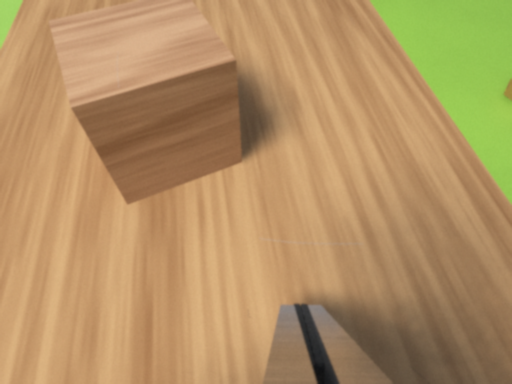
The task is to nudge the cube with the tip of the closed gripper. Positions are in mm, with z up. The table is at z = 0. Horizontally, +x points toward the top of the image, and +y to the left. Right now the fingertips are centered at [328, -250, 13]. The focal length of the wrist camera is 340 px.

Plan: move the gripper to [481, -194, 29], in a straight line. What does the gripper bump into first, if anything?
The cube
